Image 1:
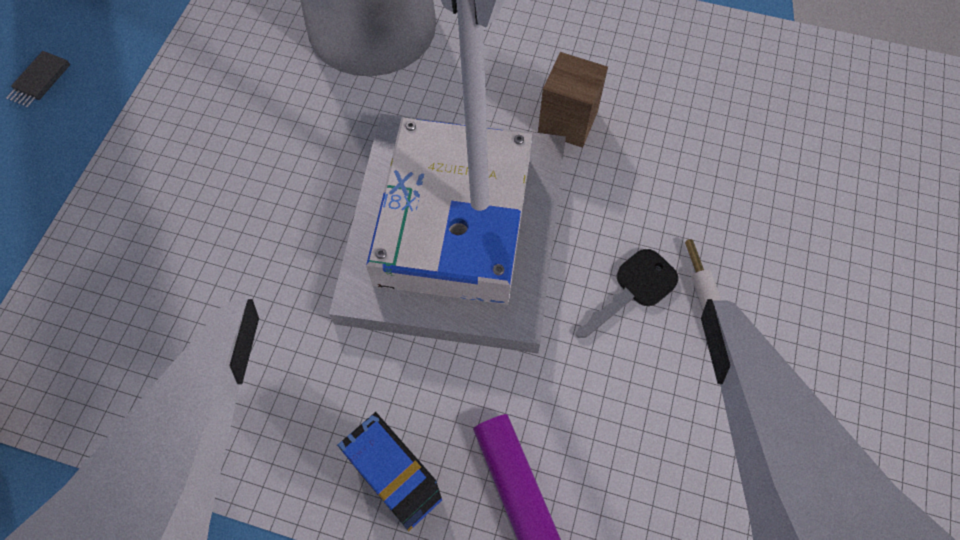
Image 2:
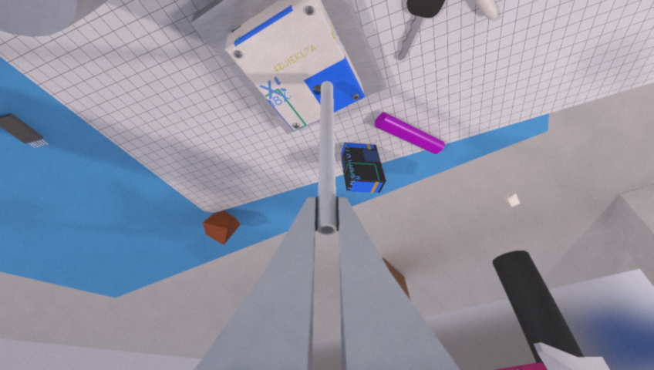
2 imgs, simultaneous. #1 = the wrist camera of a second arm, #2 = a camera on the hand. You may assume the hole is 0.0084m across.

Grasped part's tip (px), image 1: (479, 203)
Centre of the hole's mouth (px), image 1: (458, 226)
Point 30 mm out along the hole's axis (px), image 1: (455, 189)
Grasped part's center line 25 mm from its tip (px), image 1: (477, 163)
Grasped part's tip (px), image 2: (326, 86)
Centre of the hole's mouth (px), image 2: (318, 90)
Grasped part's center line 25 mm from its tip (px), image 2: (326, 108)
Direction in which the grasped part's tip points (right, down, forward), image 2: [0.00, -0.74, 0.68]
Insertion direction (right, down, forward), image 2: [-0.10, -0.79, 0.61]
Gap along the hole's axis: 10.5 mm
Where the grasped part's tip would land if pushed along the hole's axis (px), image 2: (325, 77)
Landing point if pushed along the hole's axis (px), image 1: (479, 215)
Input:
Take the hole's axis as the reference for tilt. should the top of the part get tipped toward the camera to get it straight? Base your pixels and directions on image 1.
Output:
yes
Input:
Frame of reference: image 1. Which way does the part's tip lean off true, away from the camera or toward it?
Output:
Toward
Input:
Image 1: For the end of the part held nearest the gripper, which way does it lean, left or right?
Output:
left
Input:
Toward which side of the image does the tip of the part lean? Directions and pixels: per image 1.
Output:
Right
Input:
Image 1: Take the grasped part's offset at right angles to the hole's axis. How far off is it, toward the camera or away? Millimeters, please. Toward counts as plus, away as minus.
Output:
-4.9 mm
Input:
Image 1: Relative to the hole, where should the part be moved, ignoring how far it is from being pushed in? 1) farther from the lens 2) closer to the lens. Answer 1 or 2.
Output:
2
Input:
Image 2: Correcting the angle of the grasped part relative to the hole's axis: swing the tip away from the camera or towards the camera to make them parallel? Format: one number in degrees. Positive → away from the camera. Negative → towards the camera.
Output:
-5
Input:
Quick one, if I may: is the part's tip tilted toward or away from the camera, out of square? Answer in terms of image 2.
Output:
Away
